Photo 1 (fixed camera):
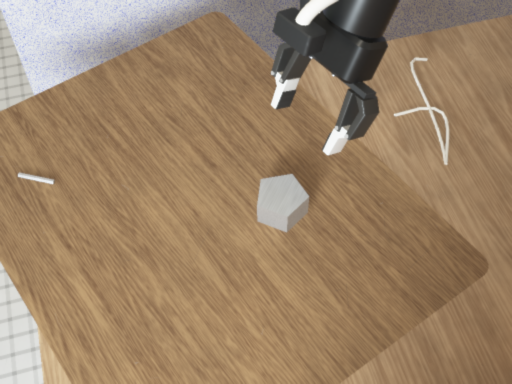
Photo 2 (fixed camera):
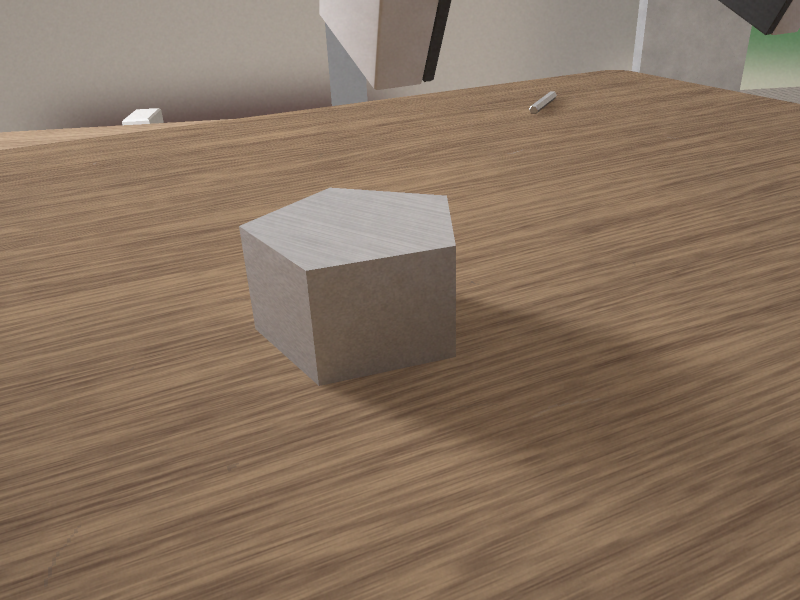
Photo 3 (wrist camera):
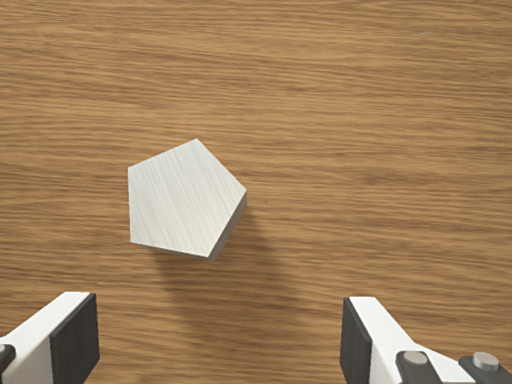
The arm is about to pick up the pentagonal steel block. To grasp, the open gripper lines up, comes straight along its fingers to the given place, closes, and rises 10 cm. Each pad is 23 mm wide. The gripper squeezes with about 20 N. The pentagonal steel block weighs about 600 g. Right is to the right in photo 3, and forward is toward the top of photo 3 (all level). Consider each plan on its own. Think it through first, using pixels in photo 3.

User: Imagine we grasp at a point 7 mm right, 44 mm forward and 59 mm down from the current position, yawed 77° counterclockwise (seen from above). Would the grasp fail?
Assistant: Open fingertips: (225, 300) and (264, 154)
Their height above the table: 25 mm
Way in: clear.
The fingers overlap it by 5 mm from their tips.
They only catch its edge, so the first finger pushes it aside.
Answer: Yes

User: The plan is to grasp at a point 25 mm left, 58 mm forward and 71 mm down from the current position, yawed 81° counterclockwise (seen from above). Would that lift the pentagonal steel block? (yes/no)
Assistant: Open fingertips: (170, 271) and (202, 136)
Their height above the table: 13 mm
Way in: clear.
The fingers overlap it by 26 mm from their tips.
Width at the pads: 57 mm
Once gripped, the pads press on it head-on.
Weight: about 600 g
Center of mass: (187, 205)
The pads can hold that.
Answer: yes

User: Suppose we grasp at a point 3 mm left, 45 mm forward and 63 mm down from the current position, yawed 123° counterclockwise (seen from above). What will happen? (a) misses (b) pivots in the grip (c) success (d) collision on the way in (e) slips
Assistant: Open fingertips: (191, 162) and (267, 287)
Their height above the table: 21 mm
Way in: a finger hits the pentagonal steel block at (203, 146).
Answer: d

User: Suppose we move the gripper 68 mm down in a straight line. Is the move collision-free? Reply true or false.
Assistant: Path of the gripper's tip: (220, 328) to (231, 314)
Height above the table: 84 mm to 16 mm
Nothing is in the way.
Answer: true

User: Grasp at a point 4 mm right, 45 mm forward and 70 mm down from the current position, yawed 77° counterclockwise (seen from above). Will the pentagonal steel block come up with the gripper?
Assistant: Open fingertips: (221, 298) and (259, 160)
Their height above the table: 14 mm
Way in: clear.
The fingers overlap it by 16 mm from their tips.
They meet a corner or a slope.
That's too steep for friction to hold.
Answer: No

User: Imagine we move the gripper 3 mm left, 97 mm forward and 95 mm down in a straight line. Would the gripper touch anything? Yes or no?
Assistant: Path of the gripper's tip: (220, 328) to (231, 150)
Height above the table: 84 mm to -11 mm
After 67 mm, a finger hits the pentagonal steel block at (130, 231).
Answer: Yes

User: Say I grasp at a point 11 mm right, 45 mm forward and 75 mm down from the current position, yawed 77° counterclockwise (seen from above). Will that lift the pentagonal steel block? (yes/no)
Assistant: Open fingertips: (235, 297) and (270, 162)
Their height above the table: 9 mm
Way in: clear.
The fingers overlap it by 6 mm from their tips.
They only catch its edge, so the first finger pushes it aside.
Answer: no

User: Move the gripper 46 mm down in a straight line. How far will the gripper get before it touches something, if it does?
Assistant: Path of the gripper's tip: (220, 328) to (229, 318)
Height above the table: 84 mm to 38 mm
Nothing is in the way.
Answer: All the way
